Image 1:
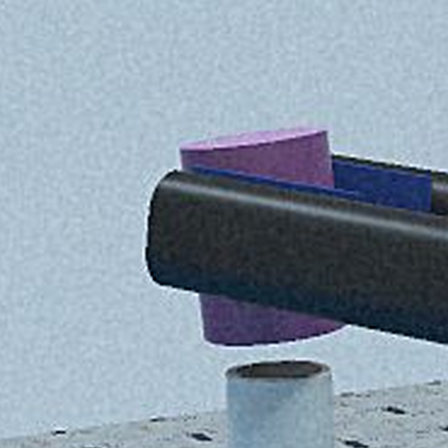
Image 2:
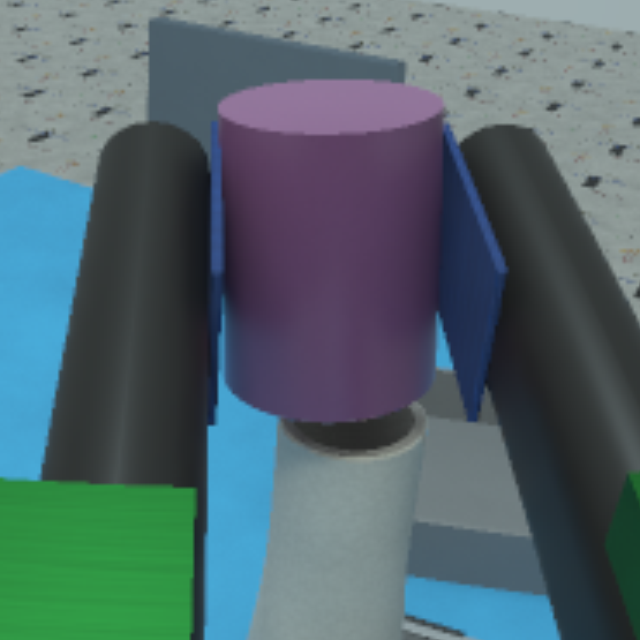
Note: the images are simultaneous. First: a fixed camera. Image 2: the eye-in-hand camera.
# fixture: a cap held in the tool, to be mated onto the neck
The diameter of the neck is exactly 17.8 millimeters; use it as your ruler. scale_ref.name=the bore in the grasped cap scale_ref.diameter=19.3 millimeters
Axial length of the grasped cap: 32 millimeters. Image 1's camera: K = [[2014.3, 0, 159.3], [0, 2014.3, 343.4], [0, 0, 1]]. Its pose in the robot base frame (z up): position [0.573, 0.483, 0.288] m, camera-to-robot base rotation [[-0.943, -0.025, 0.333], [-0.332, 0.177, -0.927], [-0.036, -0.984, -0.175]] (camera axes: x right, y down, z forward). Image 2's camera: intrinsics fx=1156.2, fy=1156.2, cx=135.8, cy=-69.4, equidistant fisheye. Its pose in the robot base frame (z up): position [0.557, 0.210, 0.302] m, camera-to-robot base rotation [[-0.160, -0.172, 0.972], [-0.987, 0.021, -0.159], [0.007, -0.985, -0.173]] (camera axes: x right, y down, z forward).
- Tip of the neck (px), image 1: [278, 369]
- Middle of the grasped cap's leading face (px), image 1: [277, 330]
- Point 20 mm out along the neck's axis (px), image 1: [275, 250]
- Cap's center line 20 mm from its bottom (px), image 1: [262, 210]
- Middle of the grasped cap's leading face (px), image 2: [329, 372]
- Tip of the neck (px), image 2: [353, 416]
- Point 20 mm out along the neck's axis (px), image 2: [367, 267]
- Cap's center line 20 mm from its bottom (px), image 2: [331, 209]
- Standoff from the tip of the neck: 7.3 mm
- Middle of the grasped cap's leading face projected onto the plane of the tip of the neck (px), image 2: [324, 425]
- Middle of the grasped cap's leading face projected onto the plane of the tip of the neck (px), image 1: [278, 374]

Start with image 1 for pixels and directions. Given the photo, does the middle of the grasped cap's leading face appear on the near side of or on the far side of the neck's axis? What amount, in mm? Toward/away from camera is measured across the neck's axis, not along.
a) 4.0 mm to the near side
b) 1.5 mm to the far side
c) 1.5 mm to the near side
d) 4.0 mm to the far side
a

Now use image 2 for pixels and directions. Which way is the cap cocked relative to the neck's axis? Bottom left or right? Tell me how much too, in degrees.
3.7° right
